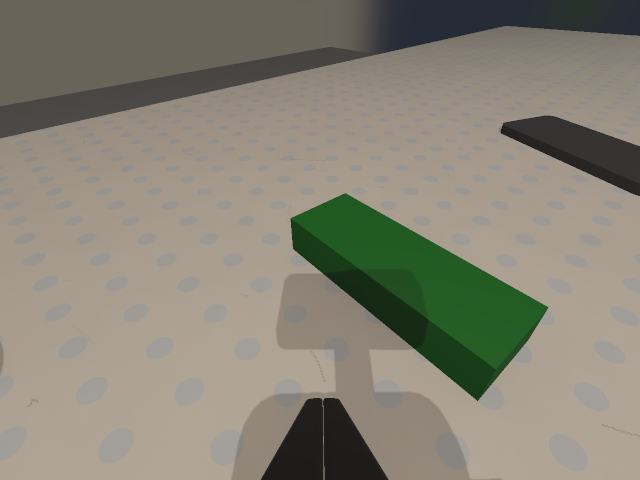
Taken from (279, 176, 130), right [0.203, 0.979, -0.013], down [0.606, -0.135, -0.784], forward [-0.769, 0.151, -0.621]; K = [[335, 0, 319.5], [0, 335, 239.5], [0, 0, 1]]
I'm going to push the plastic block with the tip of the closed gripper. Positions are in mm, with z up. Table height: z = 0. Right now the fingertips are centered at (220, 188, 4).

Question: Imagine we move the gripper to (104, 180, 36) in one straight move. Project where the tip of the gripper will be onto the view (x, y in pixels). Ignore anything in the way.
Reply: (267, 182)

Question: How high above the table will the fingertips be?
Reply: 36 mm

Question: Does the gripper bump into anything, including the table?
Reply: No.

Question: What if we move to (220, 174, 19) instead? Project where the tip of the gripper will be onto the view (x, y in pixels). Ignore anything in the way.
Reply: (284, 391)
